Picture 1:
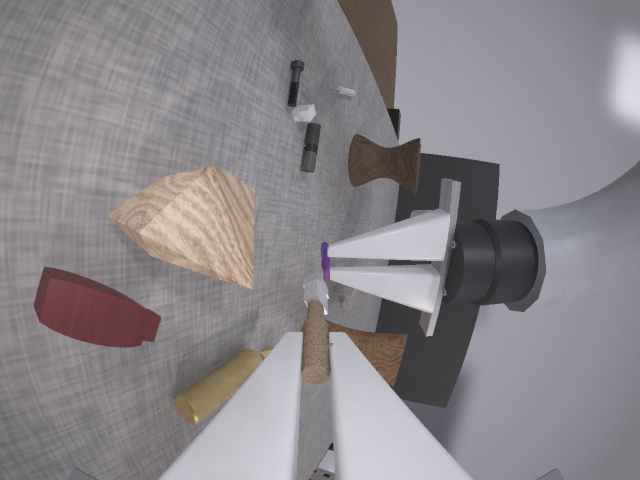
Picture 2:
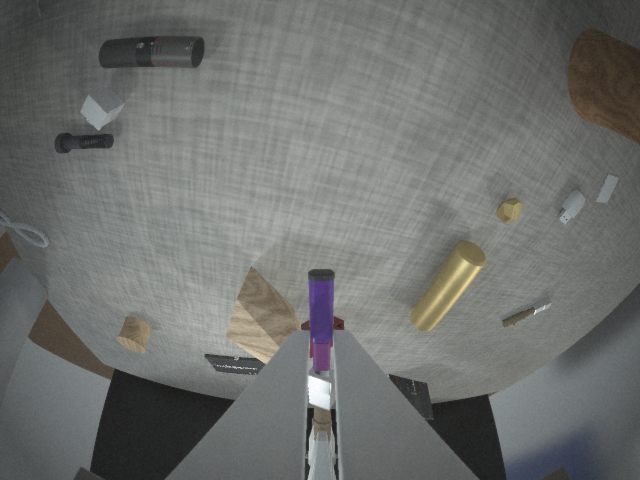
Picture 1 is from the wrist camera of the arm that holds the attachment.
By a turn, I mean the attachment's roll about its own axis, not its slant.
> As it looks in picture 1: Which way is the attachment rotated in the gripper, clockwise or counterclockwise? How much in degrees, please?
counterclockwise, 27°

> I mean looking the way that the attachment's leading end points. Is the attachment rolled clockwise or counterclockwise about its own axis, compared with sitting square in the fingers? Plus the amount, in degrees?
counterclockwise, 27°

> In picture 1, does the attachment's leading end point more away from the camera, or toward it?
away

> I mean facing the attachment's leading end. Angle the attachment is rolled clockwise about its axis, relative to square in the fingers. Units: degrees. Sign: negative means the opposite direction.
27

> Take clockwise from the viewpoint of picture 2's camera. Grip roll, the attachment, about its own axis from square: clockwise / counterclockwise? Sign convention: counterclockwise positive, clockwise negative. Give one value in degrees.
-27
